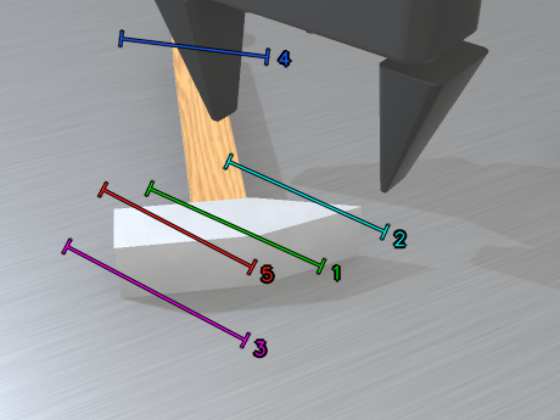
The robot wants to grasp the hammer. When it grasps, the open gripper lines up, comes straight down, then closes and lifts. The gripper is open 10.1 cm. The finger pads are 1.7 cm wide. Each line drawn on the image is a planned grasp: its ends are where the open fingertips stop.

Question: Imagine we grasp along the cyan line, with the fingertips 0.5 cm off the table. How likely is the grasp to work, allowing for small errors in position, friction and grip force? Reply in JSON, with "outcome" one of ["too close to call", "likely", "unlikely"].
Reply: {"outcome": "unlikely"}
